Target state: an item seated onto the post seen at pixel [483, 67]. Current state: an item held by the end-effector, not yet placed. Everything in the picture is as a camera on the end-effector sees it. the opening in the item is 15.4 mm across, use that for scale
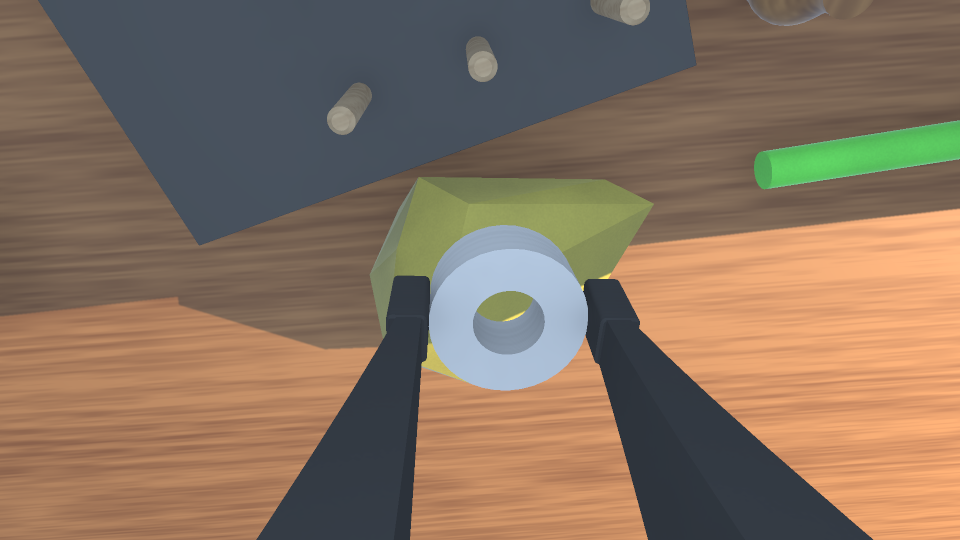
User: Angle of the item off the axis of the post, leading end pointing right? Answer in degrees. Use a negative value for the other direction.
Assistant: -2

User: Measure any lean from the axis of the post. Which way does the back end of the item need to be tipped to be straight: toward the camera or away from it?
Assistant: The back end needs to be tipped away from the camera.

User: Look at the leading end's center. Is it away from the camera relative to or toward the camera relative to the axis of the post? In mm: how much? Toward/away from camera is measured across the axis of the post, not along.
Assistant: 46.9 mm away

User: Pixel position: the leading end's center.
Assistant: (502, 292)

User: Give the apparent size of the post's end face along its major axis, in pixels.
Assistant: 19

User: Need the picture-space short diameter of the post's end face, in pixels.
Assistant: 18

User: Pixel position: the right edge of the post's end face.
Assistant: (491, 65)

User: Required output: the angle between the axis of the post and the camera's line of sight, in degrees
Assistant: 9

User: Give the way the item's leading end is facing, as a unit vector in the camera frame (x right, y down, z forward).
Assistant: [-0.05, -0.40, 0.92]

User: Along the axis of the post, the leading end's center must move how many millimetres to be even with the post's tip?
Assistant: Unclear from nearly end-on: roughly 23 to 38 mm. A side view would help.

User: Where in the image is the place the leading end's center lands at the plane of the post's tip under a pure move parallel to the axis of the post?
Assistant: (495, 247)

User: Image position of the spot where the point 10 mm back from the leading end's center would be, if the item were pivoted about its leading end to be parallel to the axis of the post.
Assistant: (505, 315)

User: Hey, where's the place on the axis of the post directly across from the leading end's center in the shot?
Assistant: (488, 87)

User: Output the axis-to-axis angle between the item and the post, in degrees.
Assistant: 5
